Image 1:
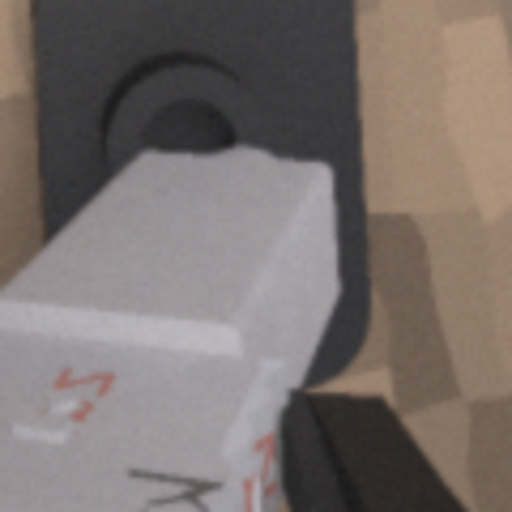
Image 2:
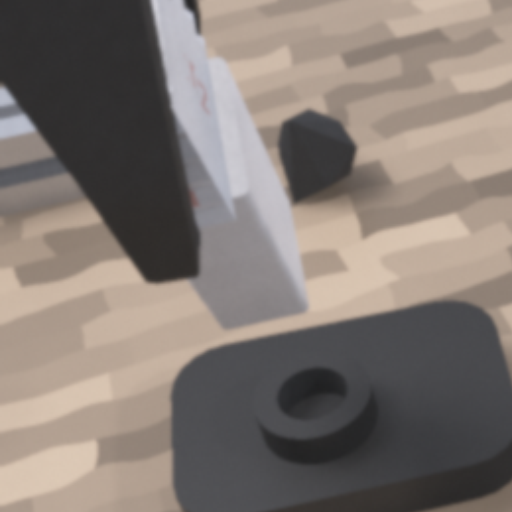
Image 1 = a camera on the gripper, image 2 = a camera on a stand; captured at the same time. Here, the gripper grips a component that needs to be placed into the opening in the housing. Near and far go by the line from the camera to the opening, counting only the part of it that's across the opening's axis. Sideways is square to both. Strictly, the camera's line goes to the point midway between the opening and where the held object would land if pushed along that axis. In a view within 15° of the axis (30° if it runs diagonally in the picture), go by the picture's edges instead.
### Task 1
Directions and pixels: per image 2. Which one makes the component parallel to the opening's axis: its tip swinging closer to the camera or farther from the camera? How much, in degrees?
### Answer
closer, 24°

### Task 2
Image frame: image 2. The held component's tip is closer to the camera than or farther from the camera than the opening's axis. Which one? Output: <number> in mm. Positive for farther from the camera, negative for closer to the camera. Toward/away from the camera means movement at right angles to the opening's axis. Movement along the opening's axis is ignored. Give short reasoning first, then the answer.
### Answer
Image 2: tip at (265, 279), opening at (312, 393)
Image 1: tip at (249, 203), opening at (188, 147)
Let g be the gap along the axis, d the offset away from image 2's camera, and s the offset to the right in image 2
s ≈ -1.9 mm
In image 2 it looks 19.9 mm out along the axis: 0.69 g + 0.72 d = 19.9
In image 1 it looks 2.7 mm across the axis (right is positive): 0.94 d - 0.34 s = 2.7
Solving: g = 26.6 mm, d = 2.2 mm
=> 2.2
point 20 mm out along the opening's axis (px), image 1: (220, 203)
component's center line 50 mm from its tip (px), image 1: (108, 410)
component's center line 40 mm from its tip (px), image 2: (200, 166)
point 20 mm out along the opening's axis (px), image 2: (288, 313)
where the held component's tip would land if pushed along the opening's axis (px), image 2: (299, 388)
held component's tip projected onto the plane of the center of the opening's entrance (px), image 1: (202, 129)

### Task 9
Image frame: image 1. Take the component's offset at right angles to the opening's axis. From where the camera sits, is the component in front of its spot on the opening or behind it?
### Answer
in front
